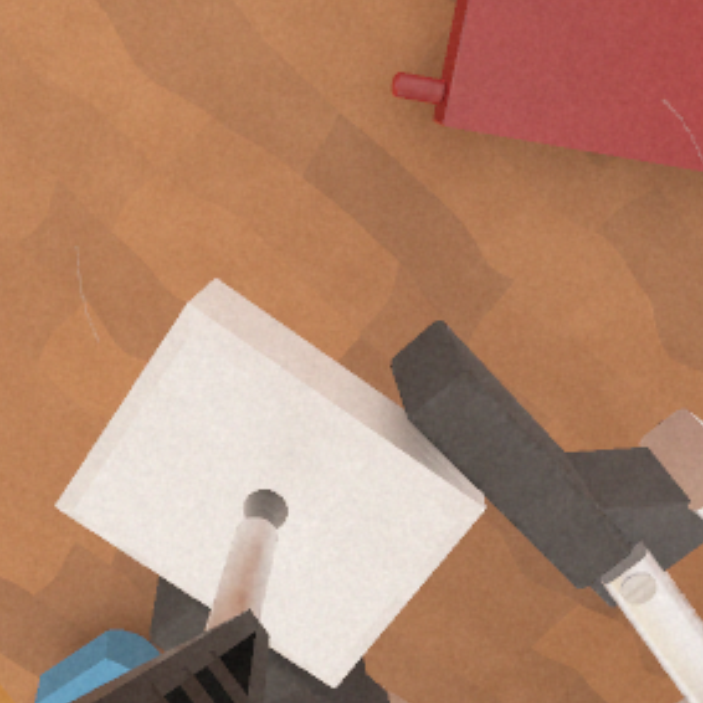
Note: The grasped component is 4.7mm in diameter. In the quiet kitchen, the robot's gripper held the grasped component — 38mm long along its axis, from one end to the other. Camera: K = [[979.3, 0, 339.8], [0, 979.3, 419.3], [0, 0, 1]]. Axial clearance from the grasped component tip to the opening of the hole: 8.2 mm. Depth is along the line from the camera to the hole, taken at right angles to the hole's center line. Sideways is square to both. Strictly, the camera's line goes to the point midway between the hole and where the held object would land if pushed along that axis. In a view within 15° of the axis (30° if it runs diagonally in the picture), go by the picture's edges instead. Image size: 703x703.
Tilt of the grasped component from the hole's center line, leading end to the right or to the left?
left

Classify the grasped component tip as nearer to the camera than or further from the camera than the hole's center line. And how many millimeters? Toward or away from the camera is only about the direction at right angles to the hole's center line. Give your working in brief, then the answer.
Leading end at (256, 534), hole at (265, 510)
Gap along the axis ≈ 8.2 mm
Pushed straight in, it lands at (268, 503)
Its miss has a component of 7.2 px nearer to the camera
Scale that way ≈ 7.95 px/mm
Offset = 7.2 / 7.95 = 0.9 mm
Answer: 0.9 mm nearer

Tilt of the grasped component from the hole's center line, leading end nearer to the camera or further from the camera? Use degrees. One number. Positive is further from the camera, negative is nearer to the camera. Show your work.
Leading end at (256, 534)
10 mm back along its center line: (242, 589)
If it were straight, that would be at (239, 579)
The difference has a component of 9.4 px further from the camera
At about 9.1 px/mm, that's 9.4 / 9.1 = 1.0 mm
Its rear end leans asin(1.0 / 10) = 6° that way, so its leading end points nearer to the camera
Answer: -6
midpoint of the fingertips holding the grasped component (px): (209, 699)
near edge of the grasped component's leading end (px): (263, 517)
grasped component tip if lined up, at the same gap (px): (253, 541)
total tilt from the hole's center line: 7°
